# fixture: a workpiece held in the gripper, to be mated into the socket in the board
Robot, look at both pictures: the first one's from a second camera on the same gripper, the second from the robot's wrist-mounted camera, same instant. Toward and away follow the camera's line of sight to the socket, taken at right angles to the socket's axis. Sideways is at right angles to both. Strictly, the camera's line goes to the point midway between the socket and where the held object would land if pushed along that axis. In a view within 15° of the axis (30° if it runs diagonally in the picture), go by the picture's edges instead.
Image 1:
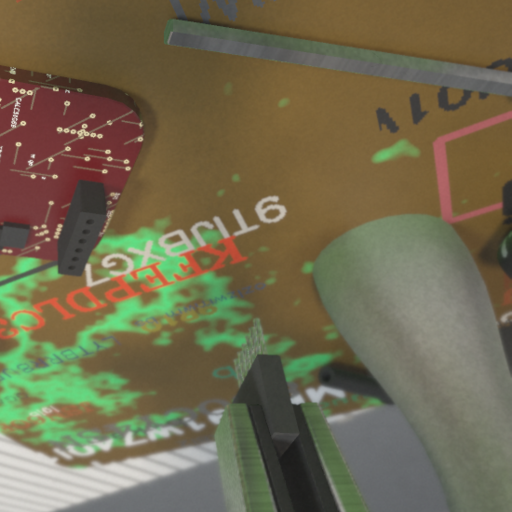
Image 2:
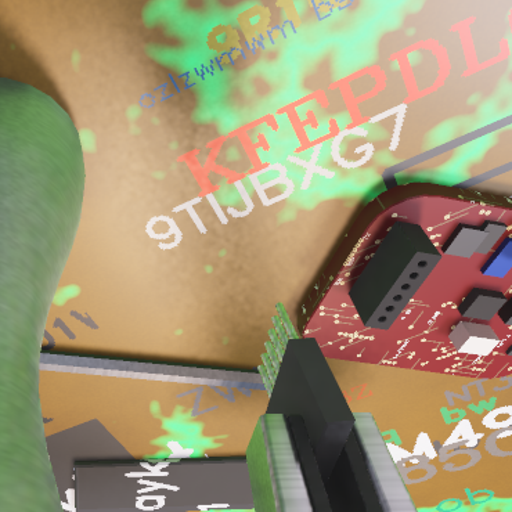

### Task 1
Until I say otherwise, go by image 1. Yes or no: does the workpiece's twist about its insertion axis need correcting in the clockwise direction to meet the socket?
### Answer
Yes

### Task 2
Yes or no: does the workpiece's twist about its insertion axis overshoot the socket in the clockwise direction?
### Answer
No

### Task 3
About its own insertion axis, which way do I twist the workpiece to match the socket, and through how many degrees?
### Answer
Clockwise, through 12 degrees.

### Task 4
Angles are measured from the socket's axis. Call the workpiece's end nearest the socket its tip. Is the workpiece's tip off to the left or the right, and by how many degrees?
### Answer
The right, 4°

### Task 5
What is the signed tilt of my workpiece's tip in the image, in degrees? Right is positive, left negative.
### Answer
4°

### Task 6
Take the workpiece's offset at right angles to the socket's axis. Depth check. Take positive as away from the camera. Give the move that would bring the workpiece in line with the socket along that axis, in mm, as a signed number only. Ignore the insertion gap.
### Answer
-17.6

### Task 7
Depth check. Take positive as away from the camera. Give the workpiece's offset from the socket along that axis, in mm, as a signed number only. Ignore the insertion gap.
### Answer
+17.6

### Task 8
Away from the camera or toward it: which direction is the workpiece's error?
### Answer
Away from the camera.

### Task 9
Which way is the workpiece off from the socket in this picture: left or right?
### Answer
right

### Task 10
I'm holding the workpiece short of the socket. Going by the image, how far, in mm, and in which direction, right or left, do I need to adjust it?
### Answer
33.6 mm, left

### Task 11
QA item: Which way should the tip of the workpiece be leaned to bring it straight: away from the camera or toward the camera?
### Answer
The tip should be leaned 2° toward the camera.
